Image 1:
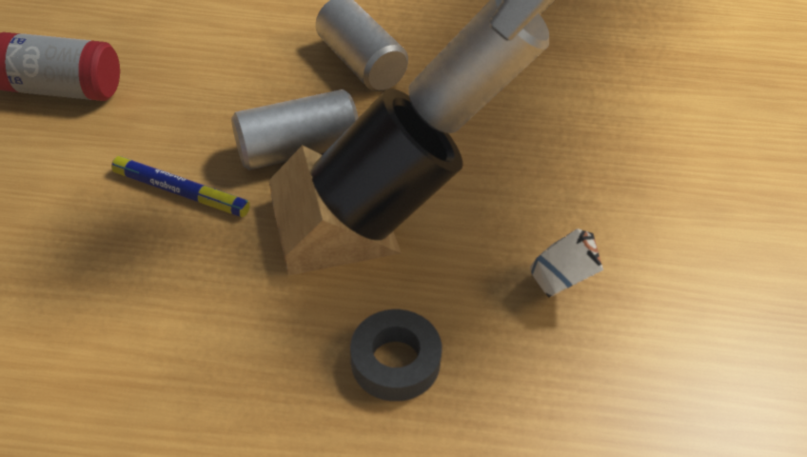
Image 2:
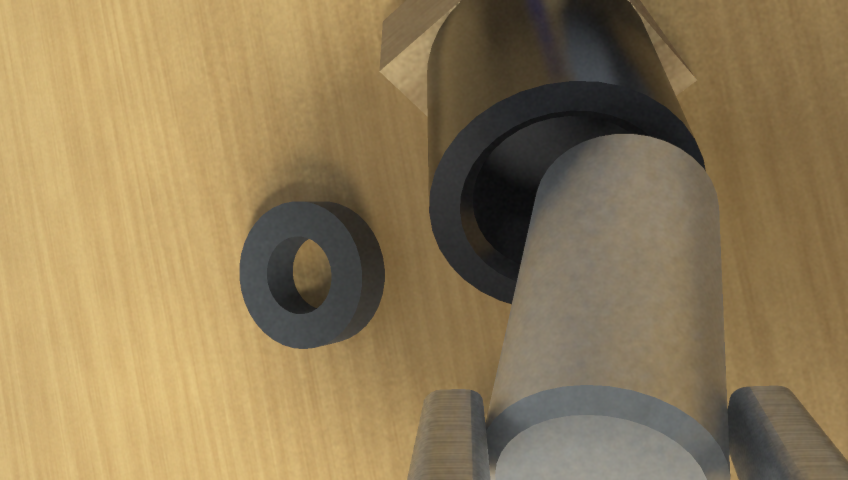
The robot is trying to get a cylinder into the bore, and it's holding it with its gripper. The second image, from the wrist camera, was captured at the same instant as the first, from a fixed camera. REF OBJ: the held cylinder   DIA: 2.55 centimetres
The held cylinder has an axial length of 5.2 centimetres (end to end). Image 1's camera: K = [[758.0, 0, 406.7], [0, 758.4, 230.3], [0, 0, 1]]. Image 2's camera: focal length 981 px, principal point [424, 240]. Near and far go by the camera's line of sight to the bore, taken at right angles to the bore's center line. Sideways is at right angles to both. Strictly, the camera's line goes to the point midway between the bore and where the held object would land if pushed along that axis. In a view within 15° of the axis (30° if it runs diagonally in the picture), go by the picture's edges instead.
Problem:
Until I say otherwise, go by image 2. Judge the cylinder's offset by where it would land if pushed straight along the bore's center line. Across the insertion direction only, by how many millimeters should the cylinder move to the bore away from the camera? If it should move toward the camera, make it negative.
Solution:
+1.3 mm
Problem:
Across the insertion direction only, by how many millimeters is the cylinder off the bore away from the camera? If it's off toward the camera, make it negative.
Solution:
-1.3 mm
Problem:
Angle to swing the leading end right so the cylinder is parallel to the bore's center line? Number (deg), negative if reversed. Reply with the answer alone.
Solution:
-12
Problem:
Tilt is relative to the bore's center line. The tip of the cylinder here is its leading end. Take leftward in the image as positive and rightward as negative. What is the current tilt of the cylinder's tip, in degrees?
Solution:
-12°
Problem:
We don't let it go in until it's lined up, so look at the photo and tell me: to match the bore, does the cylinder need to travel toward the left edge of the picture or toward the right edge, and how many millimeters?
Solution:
Toward the left edge, 8.2 mm
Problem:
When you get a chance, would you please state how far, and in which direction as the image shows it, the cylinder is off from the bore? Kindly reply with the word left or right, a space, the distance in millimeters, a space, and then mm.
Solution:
right 8.2 mm
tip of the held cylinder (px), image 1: [431, 109]
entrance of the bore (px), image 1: [424, 129]
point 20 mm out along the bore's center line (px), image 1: [461, 93]
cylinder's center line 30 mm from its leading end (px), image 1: [483, 58]
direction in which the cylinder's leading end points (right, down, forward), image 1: [-0.61, 0.52, 0.60]
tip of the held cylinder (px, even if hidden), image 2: [625, 204]
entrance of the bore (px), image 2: [567, 205]
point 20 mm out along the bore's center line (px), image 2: [585, 290]
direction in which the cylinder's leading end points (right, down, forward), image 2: [0.21, -0.59, 0.78]
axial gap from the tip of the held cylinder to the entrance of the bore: 5.3 mm
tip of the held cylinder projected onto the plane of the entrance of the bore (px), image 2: [619, 184]
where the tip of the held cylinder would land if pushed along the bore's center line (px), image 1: [422, 118]
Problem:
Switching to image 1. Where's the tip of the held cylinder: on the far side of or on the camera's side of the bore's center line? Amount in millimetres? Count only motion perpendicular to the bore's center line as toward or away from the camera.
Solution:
far side, 7.6 mm
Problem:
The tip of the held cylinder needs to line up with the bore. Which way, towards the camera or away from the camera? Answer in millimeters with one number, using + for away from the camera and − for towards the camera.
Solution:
-7.6
